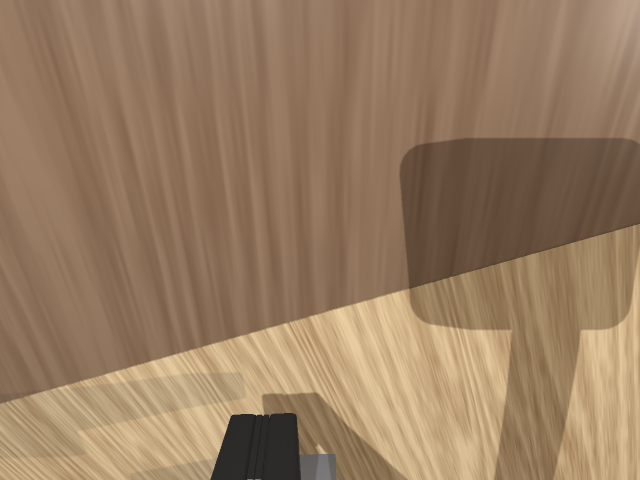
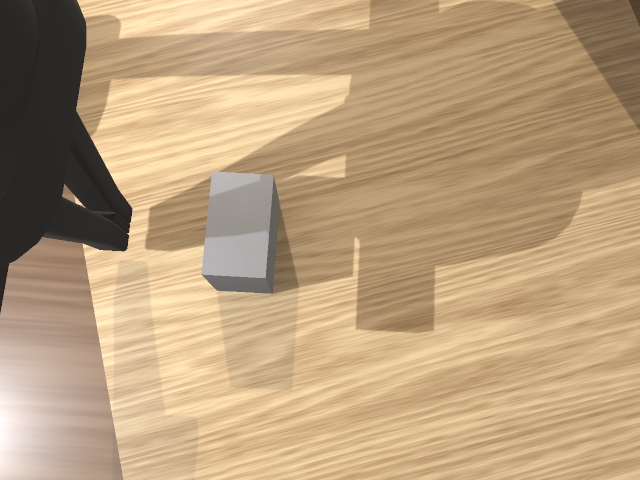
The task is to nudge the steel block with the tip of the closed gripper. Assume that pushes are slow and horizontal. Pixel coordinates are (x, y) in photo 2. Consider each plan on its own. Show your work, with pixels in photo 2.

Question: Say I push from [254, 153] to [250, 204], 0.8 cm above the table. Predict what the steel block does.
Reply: Center of mass: [243, 235]
The line of the push goes through the center of mass.
That leaves almost no lever to turn it.
Answer: It slides along with almost no turn.

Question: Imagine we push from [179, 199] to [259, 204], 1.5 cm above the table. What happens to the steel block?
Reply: Center of mass: [243, 235]
Looking along the push, its line passes 1.6 cm left of the center of mass.
Pushing on the left turns it clockwise.
Answer: It slides, and turns clockwise by about 40° (seen from above).

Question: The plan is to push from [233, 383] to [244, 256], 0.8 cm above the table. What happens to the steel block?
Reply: Center of mass: [243, 235]
The line of the push goes through the center of mass.
That leaves almost no lever to turn it.
Answer: It slides along with almost no turn.
